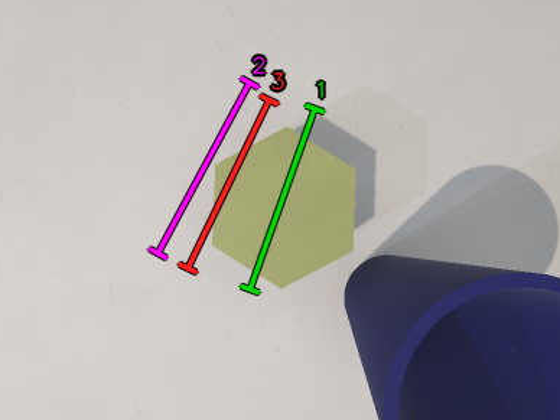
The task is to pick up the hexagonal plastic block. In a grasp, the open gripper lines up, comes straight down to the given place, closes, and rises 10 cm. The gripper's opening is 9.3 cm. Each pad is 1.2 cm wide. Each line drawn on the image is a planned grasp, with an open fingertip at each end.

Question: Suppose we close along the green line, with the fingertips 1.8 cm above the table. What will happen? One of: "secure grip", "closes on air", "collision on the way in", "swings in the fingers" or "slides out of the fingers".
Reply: secure grip
